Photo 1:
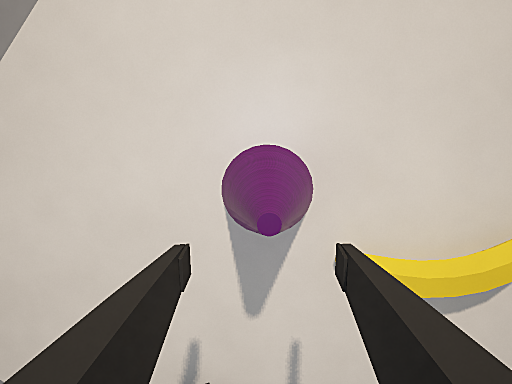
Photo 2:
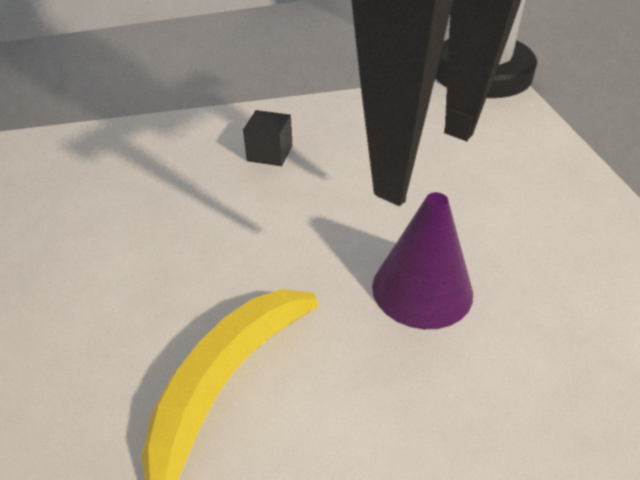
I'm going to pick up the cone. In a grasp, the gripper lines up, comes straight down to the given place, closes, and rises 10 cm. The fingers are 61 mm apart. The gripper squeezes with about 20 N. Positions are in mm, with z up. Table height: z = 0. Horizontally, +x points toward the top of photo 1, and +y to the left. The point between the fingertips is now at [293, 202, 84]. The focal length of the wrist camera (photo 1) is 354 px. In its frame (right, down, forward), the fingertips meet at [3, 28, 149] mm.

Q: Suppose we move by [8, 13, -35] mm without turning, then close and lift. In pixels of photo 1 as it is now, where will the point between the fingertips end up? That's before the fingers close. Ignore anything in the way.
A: [236, 215]

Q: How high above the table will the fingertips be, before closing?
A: 49 mm

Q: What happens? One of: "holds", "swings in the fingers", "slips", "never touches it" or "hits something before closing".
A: holds

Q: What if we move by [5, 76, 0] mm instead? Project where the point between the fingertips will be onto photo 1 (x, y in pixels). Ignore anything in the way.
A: [82, 245]

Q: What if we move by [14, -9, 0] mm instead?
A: [283, 226]
